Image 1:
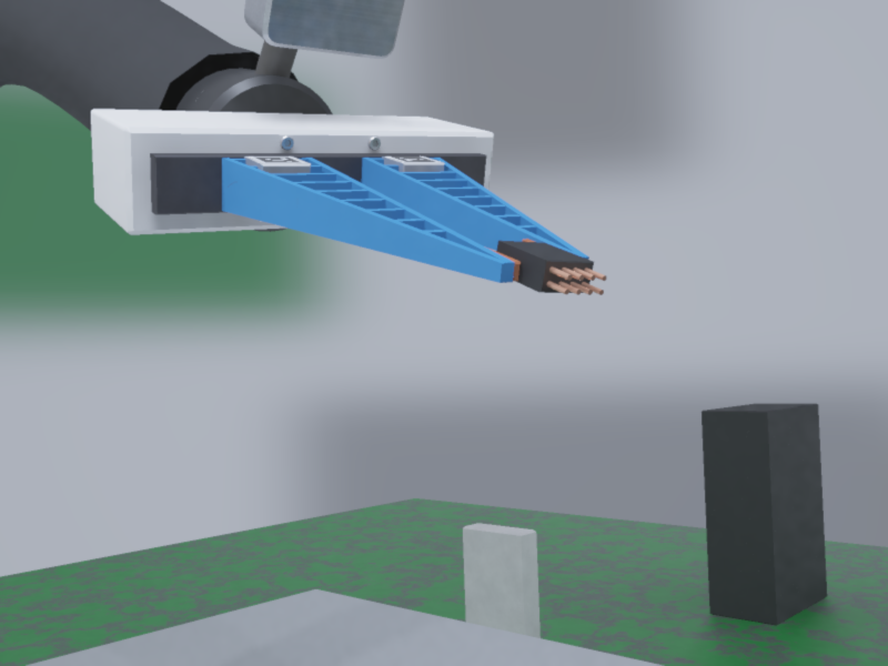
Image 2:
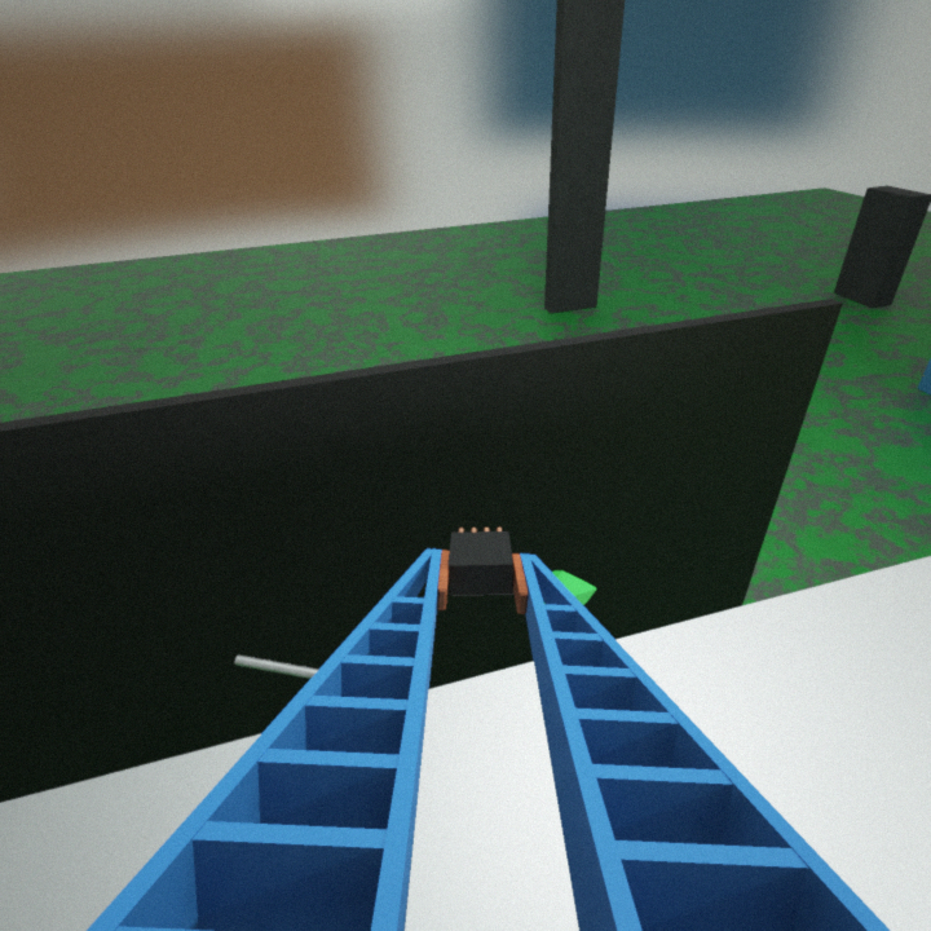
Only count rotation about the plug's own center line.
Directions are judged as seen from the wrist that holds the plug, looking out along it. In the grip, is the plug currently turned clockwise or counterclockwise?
counterclockwise
